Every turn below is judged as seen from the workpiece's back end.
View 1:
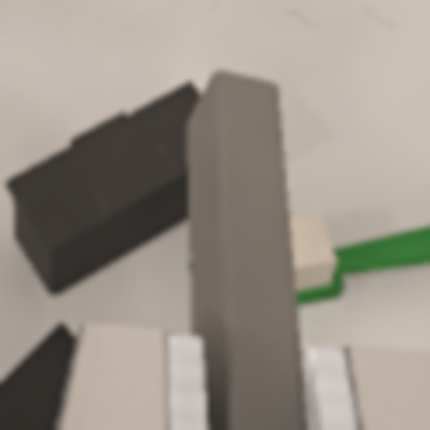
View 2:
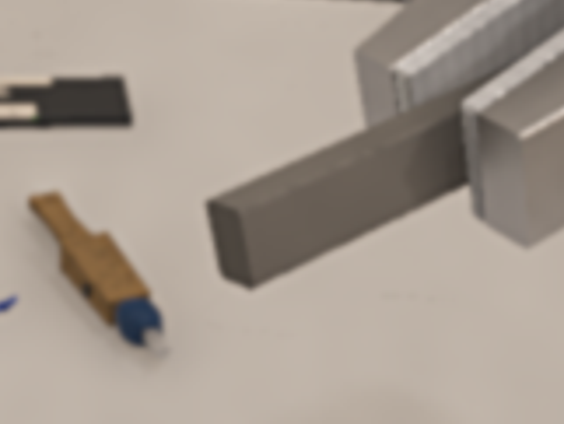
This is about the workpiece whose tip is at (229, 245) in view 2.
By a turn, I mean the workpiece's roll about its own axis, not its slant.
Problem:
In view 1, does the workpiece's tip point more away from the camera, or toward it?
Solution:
Away
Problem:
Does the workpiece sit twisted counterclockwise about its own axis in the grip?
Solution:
No
